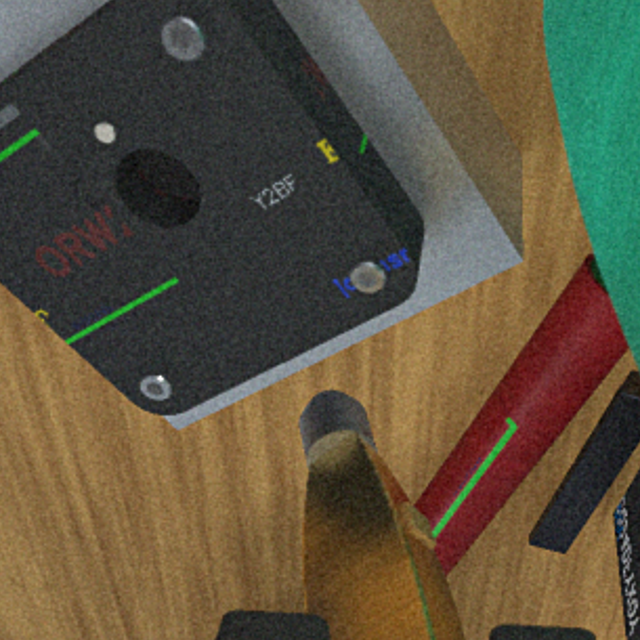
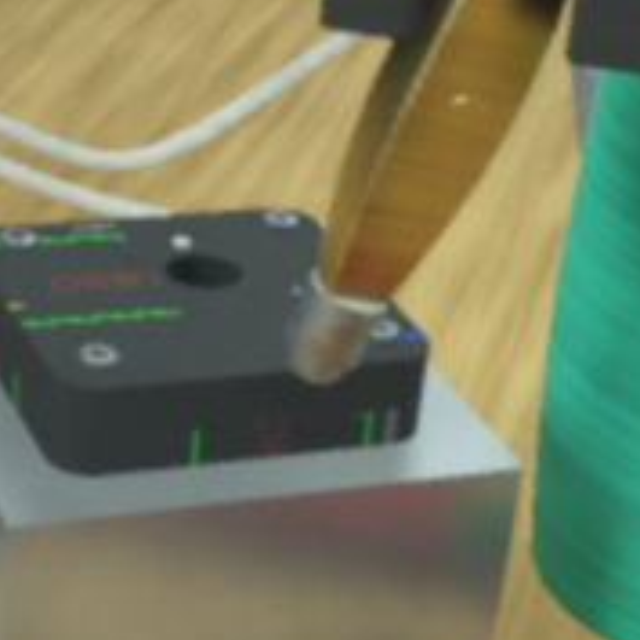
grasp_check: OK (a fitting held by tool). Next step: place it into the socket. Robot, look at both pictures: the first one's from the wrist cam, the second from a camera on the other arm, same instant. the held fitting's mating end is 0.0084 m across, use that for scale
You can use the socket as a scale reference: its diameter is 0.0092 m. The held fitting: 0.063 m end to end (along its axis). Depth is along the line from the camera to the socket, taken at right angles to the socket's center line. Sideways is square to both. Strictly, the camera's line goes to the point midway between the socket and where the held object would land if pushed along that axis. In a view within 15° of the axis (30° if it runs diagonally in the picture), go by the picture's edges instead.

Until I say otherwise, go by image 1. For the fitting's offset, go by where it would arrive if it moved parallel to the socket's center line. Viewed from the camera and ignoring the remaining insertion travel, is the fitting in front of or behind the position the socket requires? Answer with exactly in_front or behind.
behind
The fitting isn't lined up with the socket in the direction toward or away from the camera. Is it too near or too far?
Too far
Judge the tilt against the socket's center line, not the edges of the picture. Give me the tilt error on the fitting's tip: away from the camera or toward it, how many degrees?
Away from the camera, 10°
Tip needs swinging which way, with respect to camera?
Toward the camera.
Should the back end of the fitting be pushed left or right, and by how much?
Left, 15°
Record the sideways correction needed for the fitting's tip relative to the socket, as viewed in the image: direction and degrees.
Right, 15°
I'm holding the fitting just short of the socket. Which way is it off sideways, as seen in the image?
Right.
